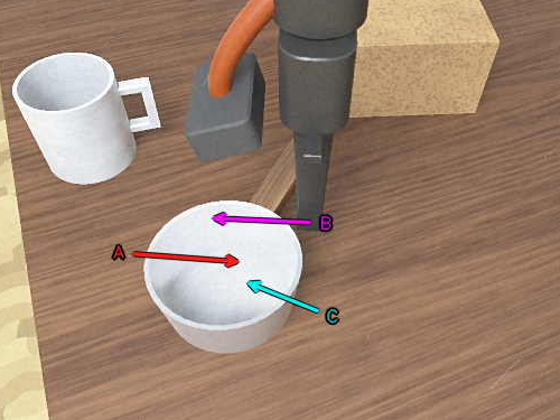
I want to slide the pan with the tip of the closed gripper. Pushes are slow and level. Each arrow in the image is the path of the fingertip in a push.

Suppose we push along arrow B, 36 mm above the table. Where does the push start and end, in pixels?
From [309, 222] to [215, 218]

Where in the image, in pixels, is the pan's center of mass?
[233, 274]

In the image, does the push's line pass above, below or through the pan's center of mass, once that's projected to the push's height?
Above it

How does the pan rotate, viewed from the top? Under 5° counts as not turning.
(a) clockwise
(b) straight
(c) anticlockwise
c
